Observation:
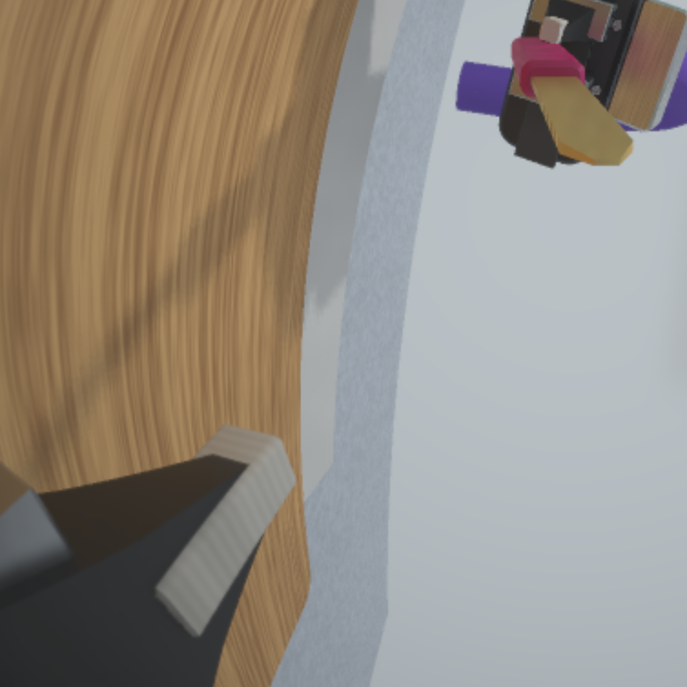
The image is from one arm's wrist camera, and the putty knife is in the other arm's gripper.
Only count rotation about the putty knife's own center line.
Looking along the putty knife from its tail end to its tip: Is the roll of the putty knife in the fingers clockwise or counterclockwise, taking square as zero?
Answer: Clockwise
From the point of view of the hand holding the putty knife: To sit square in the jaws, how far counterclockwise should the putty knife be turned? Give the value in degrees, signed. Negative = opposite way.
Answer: 14
